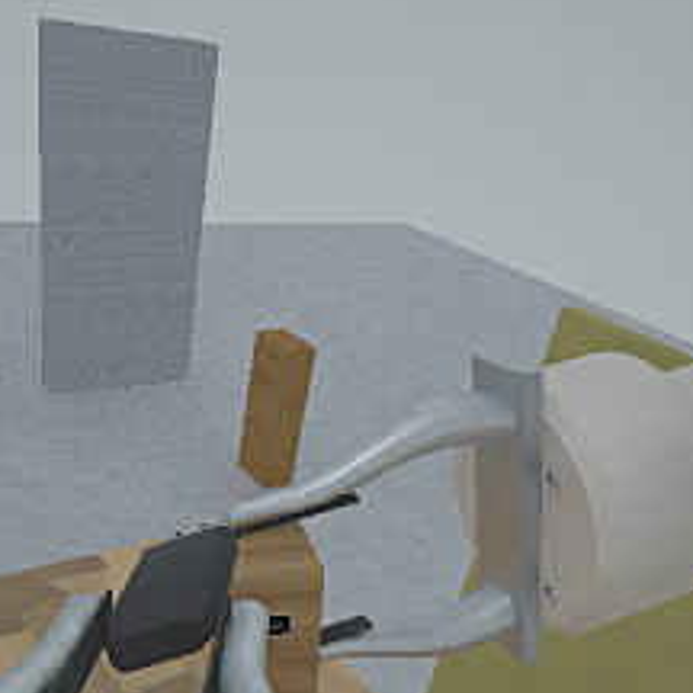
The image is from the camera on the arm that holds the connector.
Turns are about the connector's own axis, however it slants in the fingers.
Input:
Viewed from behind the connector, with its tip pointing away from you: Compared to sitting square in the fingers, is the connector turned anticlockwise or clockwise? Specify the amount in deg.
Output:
21 deg anticlockwise
